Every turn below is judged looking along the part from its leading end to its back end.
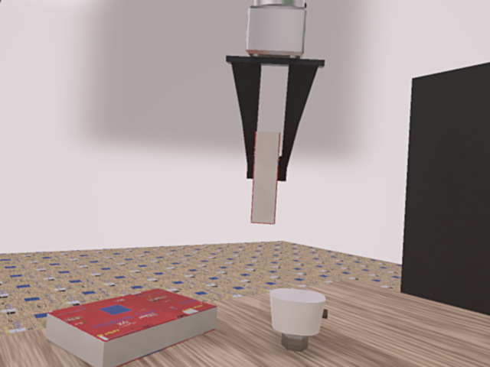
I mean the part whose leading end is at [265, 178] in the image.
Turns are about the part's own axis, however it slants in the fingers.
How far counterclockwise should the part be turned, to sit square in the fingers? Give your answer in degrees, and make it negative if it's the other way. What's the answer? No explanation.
-1.2
